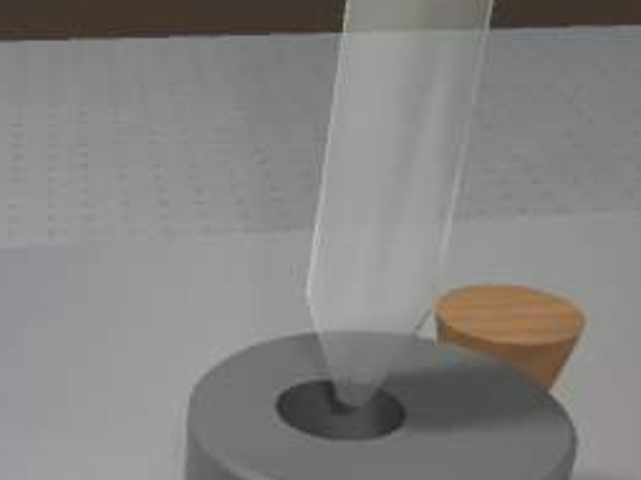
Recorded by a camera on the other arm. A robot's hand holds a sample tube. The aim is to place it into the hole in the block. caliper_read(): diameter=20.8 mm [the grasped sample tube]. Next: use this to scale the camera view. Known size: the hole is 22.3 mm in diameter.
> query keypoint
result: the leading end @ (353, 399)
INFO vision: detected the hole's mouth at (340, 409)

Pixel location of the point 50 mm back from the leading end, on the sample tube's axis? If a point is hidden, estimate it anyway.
(401, 109)
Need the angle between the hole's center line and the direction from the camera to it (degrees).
62 deg
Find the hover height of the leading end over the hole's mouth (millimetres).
2.2 mm
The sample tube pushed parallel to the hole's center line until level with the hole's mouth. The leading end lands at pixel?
(351, 410)
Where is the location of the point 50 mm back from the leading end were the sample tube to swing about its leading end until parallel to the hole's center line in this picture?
(391, 111)
